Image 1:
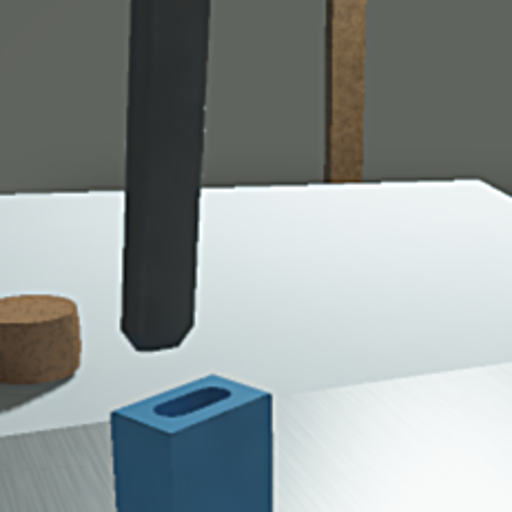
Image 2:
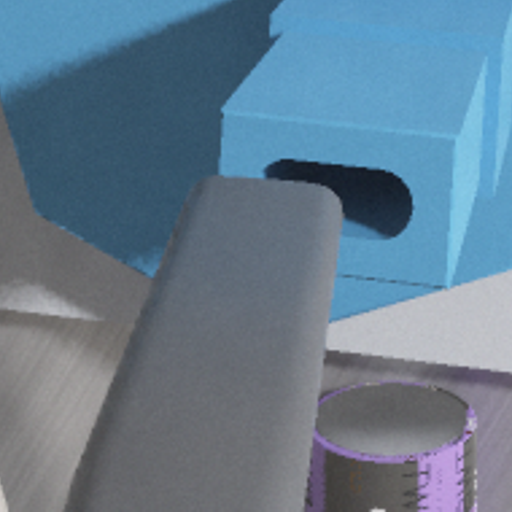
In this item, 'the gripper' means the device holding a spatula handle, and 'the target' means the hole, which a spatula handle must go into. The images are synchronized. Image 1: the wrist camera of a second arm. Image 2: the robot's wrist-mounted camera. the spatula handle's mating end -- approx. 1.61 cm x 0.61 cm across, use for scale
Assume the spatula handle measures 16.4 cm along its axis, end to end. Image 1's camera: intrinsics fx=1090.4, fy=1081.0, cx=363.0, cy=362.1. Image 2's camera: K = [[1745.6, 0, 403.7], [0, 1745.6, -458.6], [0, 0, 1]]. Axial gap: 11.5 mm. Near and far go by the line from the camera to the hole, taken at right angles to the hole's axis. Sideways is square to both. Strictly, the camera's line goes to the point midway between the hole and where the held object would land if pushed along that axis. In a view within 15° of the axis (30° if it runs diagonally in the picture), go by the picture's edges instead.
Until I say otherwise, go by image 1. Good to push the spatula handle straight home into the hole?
Not yet. Swing the spatula handle's rear end 4.7° left and 5.0° closer to the camera, pivoting on its leading end. Move the spatula handle 6.2 mm right and 0.8 mm farther from the camera. Then push it straight in.
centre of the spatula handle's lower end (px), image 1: (157, 348)
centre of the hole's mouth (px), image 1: (193, 401)
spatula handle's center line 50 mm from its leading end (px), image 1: (168, 74)
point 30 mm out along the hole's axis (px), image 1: (187, 250)
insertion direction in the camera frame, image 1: [-0.02, 0.94, 0.35]
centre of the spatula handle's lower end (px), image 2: (267, 196)
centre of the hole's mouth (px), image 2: (333, 199)
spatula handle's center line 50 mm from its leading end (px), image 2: (207, 421)
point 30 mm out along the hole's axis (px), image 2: (277, 308)
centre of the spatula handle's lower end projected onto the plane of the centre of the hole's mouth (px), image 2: (289, 161)
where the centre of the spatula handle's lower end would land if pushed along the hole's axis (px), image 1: (160, 404)
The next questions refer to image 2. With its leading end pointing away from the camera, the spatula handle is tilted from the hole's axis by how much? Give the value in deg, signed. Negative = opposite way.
3.5
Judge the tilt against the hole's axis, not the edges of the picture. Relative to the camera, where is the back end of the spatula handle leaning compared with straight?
Toward the camera
